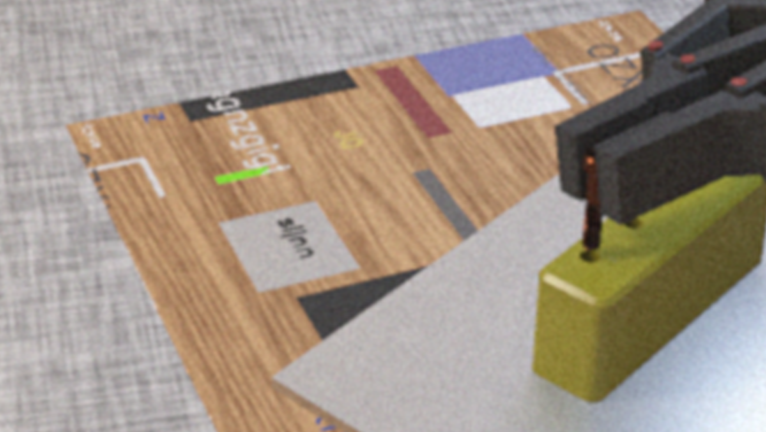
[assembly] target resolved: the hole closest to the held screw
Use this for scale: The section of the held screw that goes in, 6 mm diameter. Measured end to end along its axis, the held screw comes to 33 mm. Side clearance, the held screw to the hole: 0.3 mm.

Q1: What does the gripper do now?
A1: It's lined up and straight, so slide it straight in.
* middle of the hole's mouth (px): (590, 256)
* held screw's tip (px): (590, 245)
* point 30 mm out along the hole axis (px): (597, 174)
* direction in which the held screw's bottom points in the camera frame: [-0.01, 0.87, 0.50]
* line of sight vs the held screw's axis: 54°
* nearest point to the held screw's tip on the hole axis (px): (591, 245)
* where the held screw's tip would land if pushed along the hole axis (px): (589, 256)
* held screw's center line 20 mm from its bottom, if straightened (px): (595, 191)
